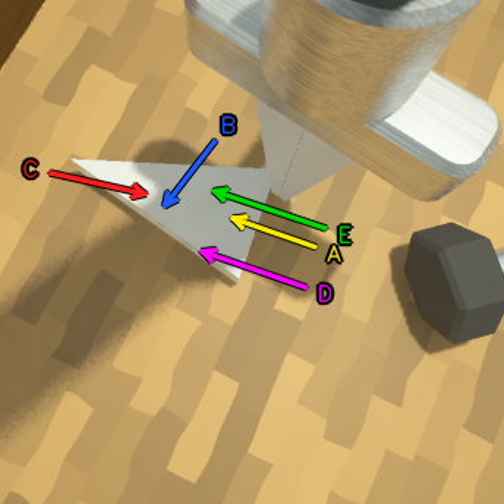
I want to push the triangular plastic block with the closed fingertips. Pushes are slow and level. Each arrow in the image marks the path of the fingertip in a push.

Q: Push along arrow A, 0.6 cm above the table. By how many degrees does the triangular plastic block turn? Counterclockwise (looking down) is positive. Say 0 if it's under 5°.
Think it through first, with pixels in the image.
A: The push goes from (315, 246) to (233, 218).
In the image, it goes mostly left.
The center of mass is at (195, 205).
The push's line passes through the center of mass.
Pushing left, through the center of mass, slides it with almost no turn.
Answer: 0
